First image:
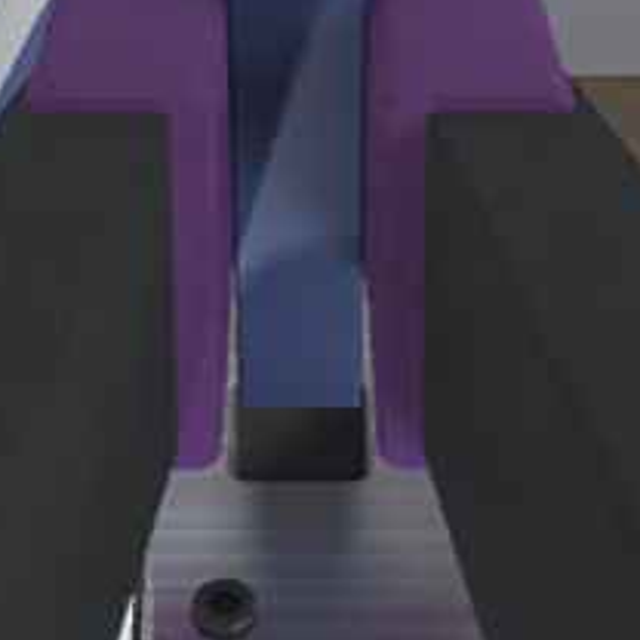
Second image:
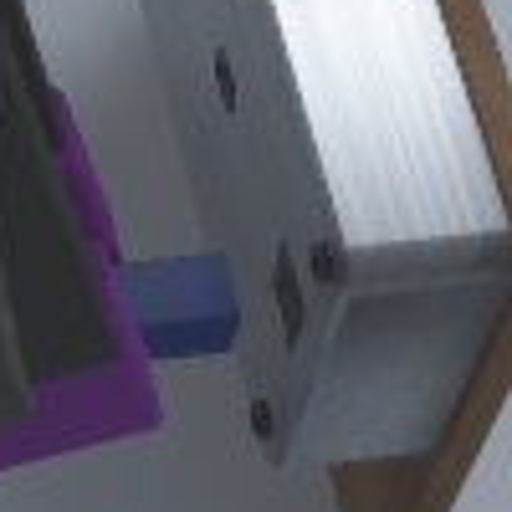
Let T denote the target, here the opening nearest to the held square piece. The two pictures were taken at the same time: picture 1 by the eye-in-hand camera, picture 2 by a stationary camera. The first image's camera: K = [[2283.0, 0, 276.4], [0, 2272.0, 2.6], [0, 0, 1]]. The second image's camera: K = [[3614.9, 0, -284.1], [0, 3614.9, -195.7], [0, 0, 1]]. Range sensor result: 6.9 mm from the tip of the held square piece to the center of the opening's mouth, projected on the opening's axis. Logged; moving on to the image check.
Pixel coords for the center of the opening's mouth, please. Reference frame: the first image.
(299, 425)
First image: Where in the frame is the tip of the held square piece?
(299, 361)
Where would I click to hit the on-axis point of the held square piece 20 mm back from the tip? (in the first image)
(298, 149)
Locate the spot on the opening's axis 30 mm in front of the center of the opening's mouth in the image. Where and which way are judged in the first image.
(297, 112)
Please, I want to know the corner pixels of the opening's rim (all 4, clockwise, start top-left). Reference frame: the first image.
(233, 374), (365, 374), (369, 477), (230, 478)
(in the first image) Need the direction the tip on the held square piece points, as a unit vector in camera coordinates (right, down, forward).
[0.01, 0.78, 0.62]
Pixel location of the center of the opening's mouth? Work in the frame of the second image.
(286, 296)
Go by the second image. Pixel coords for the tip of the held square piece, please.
(226, 302)
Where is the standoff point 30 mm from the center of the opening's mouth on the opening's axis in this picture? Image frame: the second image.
(24, 325)
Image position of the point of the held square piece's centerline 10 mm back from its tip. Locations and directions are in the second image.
(139, 312)
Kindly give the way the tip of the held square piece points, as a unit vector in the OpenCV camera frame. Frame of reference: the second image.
[0.99, -0.09, 0.14]
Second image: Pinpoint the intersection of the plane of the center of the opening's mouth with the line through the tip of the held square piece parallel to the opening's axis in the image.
(286, 295)
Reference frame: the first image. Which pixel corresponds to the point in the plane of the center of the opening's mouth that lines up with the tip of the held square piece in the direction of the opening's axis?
(299, 426)
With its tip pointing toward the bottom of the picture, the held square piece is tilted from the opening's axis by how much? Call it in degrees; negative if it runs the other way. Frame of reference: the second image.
0
